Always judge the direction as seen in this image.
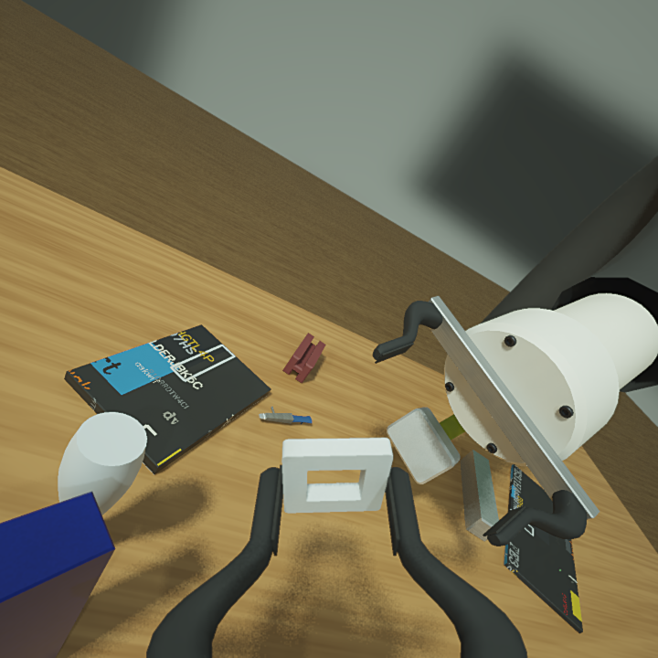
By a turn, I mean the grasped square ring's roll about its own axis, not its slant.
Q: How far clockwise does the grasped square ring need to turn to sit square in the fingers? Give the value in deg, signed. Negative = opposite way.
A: -2.7
